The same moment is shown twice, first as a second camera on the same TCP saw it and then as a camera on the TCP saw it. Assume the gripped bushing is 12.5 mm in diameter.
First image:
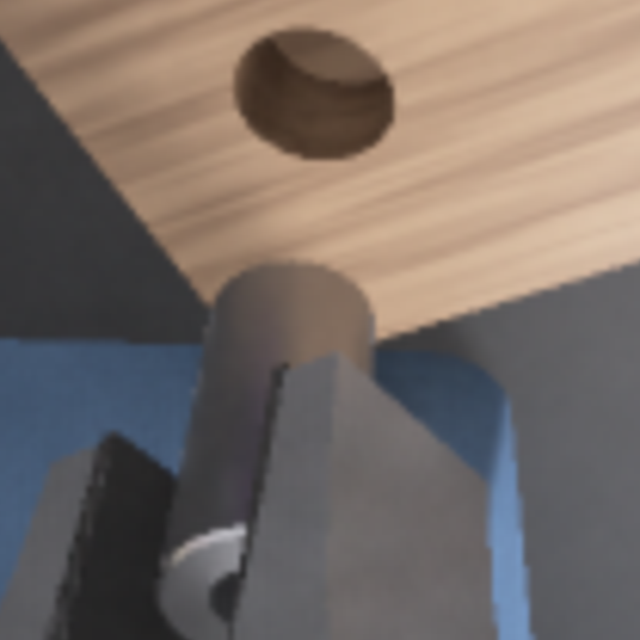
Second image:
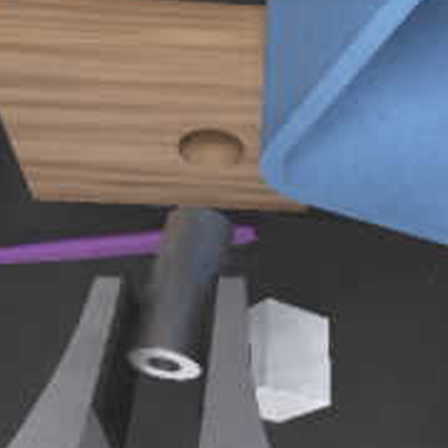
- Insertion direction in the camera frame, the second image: [0.00, -0.78, 0.63]
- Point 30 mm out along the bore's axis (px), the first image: [224, 348]
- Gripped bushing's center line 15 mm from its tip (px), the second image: [180, 301]

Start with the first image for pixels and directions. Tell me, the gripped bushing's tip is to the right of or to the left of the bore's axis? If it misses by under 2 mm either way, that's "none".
Right

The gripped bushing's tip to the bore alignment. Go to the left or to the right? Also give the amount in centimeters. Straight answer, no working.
0.42 cm left
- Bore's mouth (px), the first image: [313, 96]
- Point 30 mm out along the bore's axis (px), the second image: [197, 282]
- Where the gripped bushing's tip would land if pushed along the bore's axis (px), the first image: [347, 147]
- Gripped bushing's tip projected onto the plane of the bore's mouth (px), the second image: [211, 132]

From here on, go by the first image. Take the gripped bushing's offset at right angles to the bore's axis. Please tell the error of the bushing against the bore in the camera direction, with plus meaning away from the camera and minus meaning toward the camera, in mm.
+4.3 mm

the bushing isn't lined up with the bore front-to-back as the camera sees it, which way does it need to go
forward, toward the camera

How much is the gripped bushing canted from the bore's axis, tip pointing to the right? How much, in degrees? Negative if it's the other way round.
-6

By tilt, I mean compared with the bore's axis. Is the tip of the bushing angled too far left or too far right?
Too far left
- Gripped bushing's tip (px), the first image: [292, 323]
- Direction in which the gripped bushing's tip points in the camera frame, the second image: [0.14, -0.75, 0.65]
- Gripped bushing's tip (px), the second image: [201, 225]
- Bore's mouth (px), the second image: [211, 149]
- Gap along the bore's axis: 2.17 cm
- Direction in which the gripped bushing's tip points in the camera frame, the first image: [-0.05, -0.52, 0.85]
